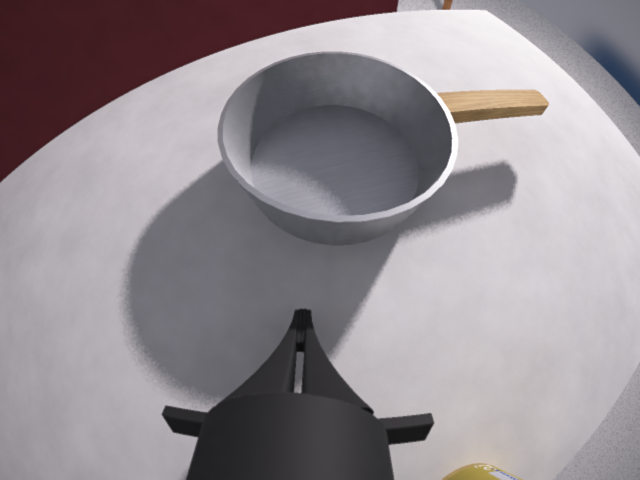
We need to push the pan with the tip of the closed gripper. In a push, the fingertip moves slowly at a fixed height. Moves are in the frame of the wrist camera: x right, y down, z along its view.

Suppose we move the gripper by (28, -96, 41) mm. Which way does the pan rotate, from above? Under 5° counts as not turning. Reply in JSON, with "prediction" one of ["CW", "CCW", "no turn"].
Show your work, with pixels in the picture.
The push goes from (303, 313) to (343, 170).
In the picture, it goes mostly up.
The center of mass is at (348, 145). Projected to the push's height, it's at (346, 154).
The push's line passes through the center of mass.
Pushing up, through the center of mass, slides it with almost no turn.
Answer: {"prediction": "no turn"}
